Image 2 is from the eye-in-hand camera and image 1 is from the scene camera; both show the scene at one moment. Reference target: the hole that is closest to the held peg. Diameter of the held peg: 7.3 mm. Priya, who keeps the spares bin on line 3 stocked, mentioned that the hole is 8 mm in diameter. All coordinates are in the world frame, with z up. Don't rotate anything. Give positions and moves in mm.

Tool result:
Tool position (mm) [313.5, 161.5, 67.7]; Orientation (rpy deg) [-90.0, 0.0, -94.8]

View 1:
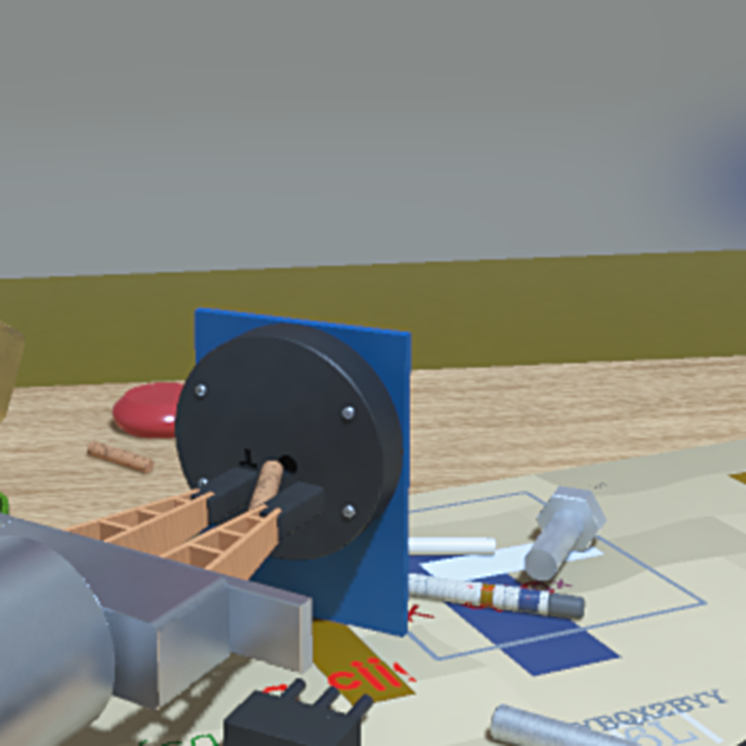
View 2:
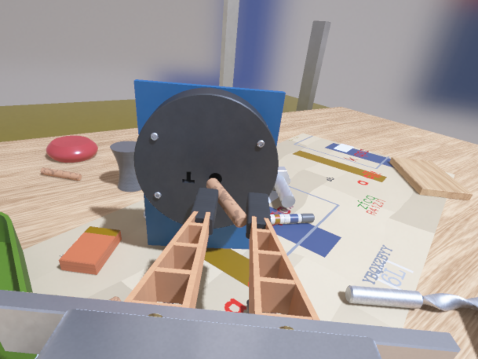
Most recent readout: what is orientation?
[-90.0, 0.0, -94.8]
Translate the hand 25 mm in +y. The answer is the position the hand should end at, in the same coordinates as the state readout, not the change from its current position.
[313.5, 186.5, 67.7]
